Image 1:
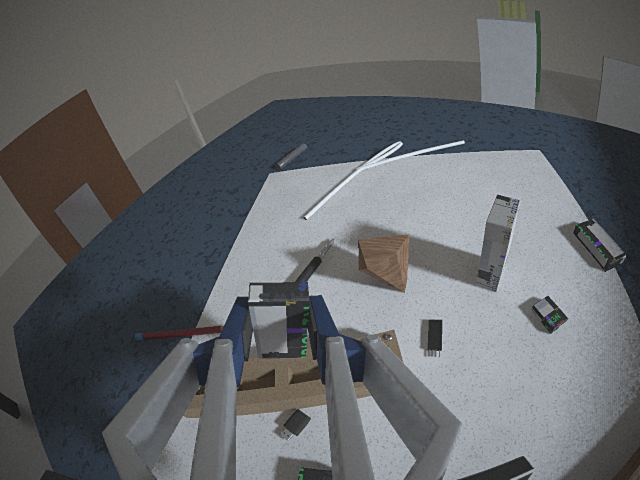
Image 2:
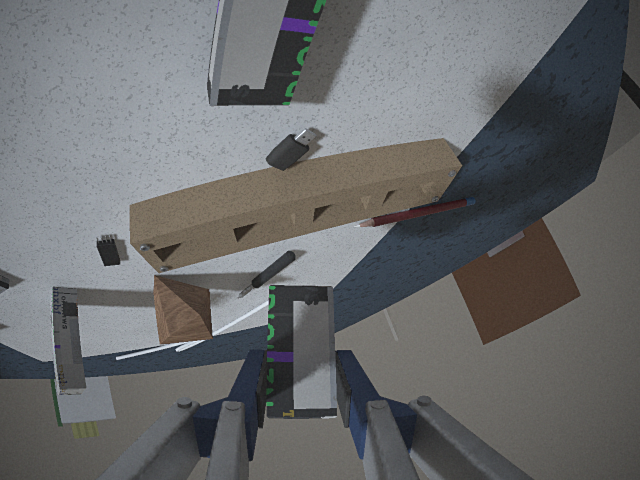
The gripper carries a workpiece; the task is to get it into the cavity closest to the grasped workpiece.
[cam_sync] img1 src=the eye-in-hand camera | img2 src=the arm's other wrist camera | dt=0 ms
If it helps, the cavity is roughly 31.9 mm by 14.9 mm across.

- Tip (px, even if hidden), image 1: (281, 350)
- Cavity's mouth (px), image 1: (309, 371)
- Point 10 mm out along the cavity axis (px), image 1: (305, 366)
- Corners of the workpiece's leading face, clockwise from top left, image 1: (260, 343), (303, 342), (304, 356), (260, 357)
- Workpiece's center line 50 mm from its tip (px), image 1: (279, 302)
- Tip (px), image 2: (300, 289)
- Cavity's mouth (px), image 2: (265, 228)
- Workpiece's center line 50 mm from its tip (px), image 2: (301, 397)
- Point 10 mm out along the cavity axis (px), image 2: (270, 245)
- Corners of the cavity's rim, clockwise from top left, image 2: (232, 228), (295, 213), (294, 227), (237, 242)
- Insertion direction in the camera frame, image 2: [-0.32, -0.86, 0.39]
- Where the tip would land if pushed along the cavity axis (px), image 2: (280, 224)
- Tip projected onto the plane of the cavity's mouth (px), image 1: (298, 373)
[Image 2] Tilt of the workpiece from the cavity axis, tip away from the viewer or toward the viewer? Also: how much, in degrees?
Away, 2.6 degrees
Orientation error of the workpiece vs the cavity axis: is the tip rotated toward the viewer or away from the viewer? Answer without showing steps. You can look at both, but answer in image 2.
Away
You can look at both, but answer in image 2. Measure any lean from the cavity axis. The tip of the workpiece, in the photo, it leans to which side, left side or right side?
right
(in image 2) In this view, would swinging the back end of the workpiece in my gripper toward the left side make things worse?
Yes
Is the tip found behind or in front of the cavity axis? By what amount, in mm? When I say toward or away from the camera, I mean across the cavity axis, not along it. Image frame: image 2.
Behind, 1.2 mm
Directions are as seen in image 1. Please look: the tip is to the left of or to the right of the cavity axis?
Left
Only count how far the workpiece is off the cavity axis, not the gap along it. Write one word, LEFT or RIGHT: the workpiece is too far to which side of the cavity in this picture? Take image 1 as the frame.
LEFT
